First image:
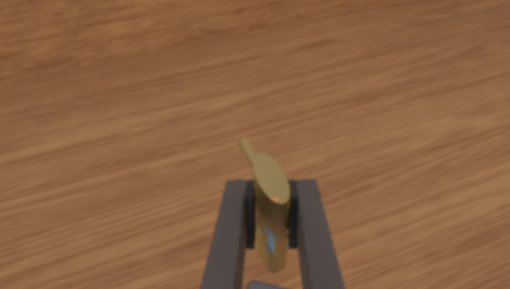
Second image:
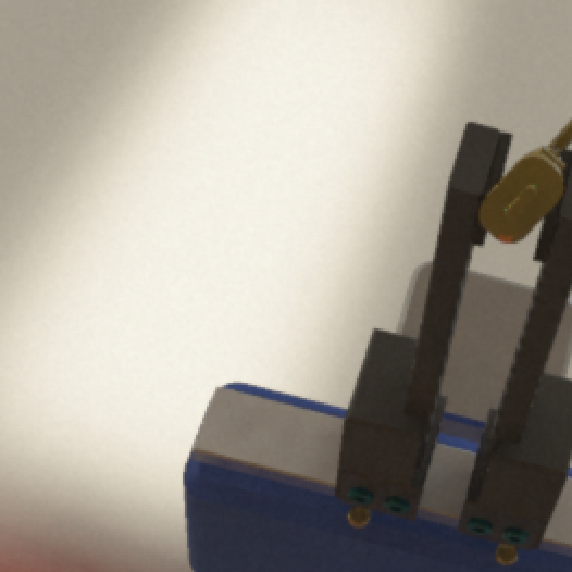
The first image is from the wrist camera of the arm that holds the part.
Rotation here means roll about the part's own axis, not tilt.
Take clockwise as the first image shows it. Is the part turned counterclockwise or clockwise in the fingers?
counterclockwise
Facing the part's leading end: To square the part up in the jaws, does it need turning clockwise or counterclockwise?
counterclockwise
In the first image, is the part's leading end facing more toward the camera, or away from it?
away
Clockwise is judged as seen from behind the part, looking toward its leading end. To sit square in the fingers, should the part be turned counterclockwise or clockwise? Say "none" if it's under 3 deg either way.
clockwise
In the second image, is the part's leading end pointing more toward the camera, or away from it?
toward
